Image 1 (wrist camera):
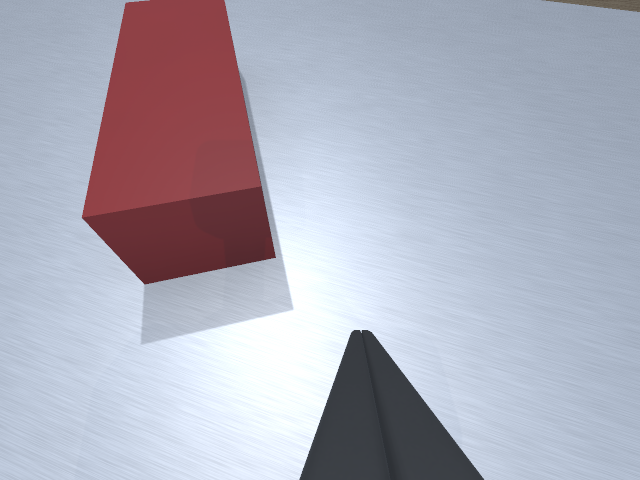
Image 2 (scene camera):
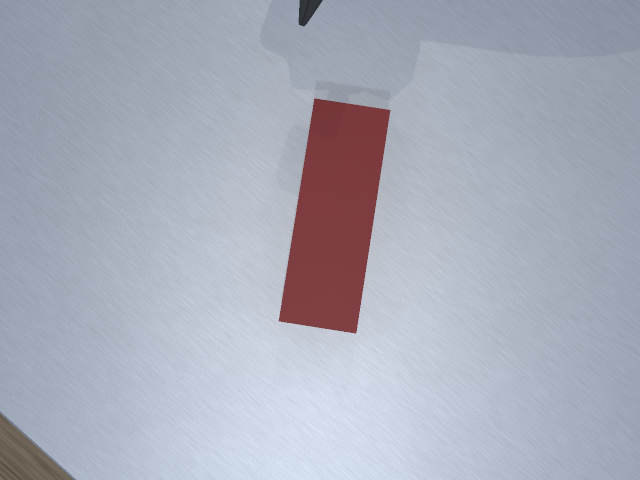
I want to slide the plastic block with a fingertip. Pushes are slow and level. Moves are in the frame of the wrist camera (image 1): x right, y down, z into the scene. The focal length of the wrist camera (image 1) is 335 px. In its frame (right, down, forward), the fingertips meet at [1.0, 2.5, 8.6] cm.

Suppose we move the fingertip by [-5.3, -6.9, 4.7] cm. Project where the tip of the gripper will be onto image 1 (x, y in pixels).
[214, 130]

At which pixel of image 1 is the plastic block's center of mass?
[190, 113]

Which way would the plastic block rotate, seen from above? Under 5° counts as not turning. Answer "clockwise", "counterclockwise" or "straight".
straight
